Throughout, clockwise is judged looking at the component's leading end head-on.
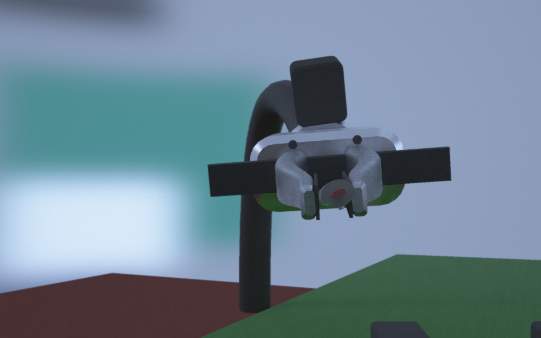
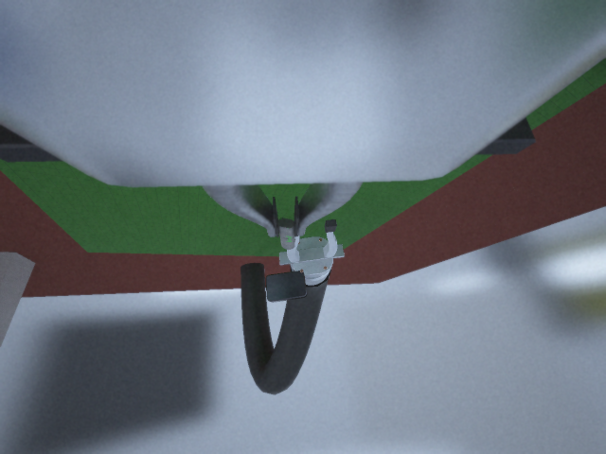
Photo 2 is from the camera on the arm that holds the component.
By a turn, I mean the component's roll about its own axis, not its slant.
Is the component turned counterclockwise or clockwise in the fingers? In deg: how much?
counterclockwise, 16°
